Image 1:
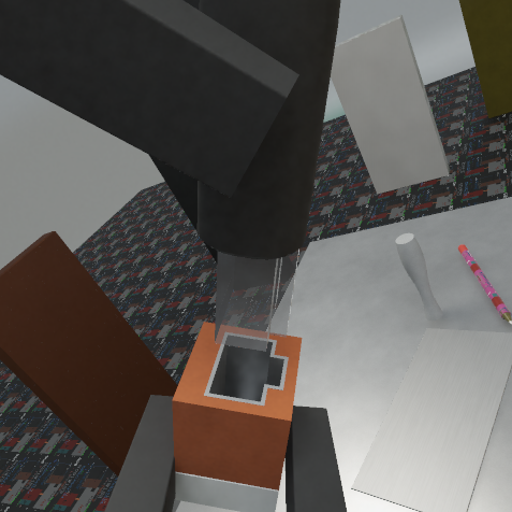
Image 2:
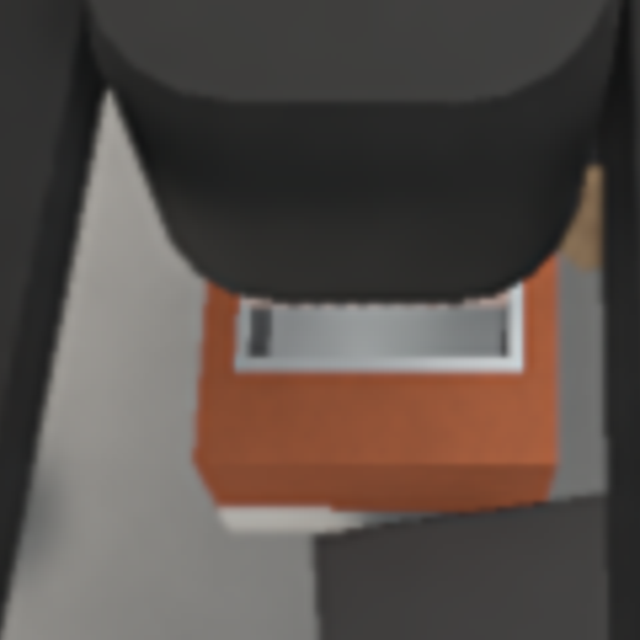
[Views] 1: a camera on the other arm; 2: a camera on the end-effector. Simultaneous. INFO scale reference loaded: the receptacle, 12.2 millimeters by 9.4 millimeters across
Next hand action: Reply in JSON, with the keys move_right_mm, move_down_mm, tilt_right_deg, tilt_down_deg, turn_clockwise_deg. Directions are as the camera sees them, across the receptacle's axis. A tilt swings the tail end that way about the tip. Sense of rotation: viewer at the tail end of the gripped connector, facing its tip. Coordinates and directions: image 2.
{"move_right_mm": 0.0, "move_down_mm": 0.2, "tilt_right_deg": 0, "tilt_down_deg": 0, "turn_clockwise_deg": 0}
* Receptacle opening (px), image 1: (243, 366)
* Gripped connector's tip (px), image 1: (248, 320)
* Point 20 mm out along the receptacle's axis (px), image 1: (252, 249)
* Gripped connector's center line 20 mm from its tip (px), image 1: (259, 183)
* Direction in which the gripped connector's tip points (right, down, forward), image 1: [-0.10, 0.82, 0.56]
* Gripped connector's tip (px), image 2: (377, 227)
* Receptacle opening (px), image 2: (382, 274)
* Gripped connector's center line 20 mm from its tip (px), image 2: (367, 105)
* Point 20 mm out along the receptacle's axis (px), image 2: (373, 169)
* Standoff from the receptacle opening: 8.8 mm
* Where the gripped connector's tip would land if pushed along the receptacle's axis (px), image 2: (381, 270)
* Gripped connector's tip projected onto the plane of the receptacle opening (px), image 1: (244, 366)
